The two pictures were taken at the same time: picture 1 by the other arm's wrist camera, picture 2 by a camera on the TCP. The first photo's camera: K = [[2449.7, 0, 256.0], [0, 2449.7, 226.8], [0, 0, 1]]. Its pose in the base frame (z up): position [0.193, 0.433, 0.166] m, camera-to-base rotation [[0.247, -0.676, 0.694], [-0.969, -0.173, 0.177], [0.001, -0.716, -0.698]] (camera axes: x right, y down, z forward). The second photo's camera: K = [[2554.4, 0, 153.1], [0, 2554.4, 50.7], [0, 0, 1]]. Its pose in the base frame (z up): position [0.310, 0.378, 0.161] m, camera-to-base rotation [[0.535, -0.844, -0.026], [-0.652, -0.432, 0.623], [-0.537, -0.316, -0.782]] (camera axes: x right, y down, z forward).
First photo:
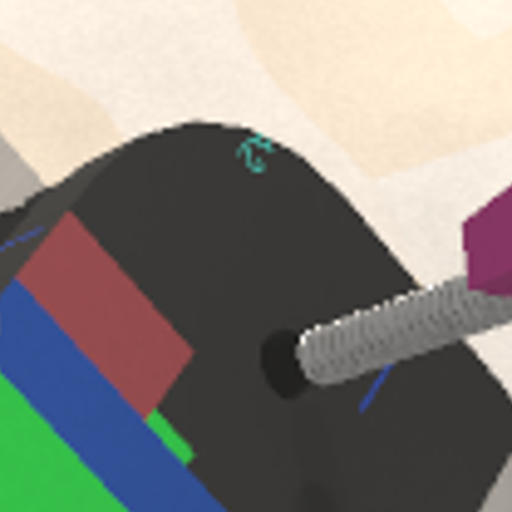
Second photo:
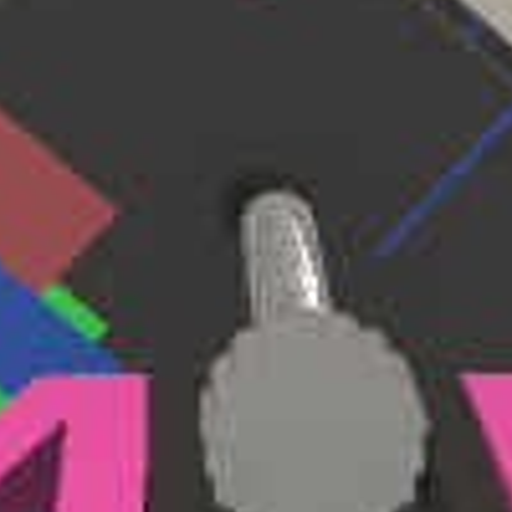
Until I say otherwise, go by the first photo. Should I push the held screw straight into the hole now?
Yes. It's lined up and straight, so guide it straight in.
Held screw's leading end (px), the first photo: (318, 358)
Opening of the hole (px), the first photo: (288, 364)
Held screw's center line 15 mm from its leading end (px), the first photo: (476, 301)
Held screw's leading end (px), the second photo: (277, 224)
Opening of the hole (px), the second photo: (266, 210)
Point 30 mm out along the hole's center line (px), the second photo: (295, 394)
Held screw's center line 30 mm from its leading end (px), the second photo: (309, 417)
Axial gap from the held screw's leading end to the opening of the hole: 2 mm
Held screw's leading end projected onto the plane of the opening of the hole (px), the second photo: (275, 212)
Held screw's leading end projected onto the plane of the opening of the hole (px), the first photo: (294, 366)
